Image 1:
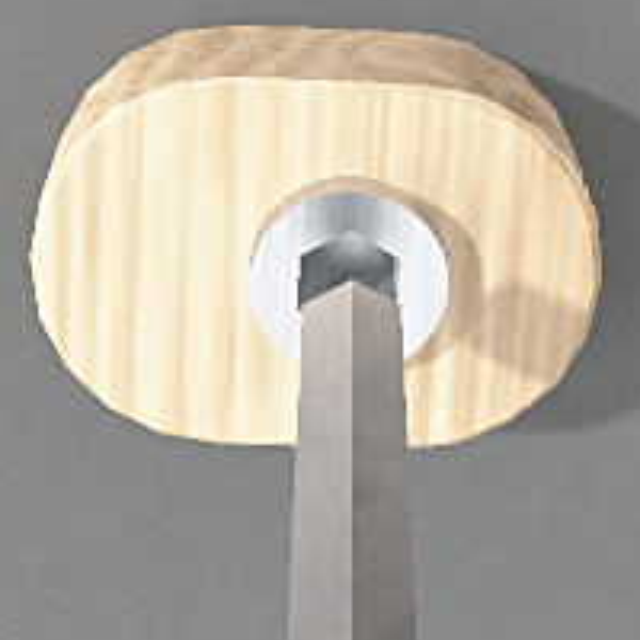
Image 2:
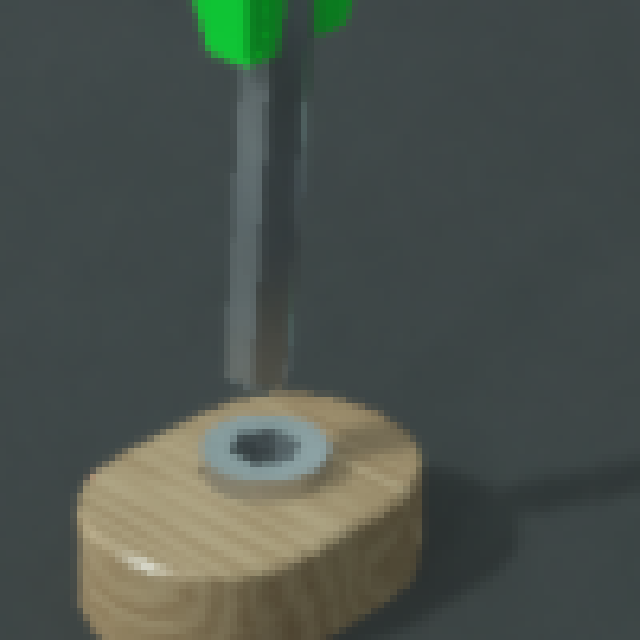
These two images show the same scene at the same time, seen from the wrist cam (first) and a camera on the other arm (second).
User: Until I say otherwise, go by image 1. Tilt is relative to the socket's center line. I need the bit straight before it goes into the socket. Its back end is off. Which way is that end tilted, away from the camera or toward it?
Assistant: Away from the camera.

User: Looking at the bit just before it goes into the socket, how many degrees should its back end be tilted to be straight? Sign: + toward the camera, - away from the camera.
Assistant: +4°

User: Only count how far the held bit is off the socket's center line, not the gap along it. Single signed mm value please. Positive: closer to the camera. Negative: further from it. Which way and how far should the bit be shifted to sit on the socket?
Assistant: -1
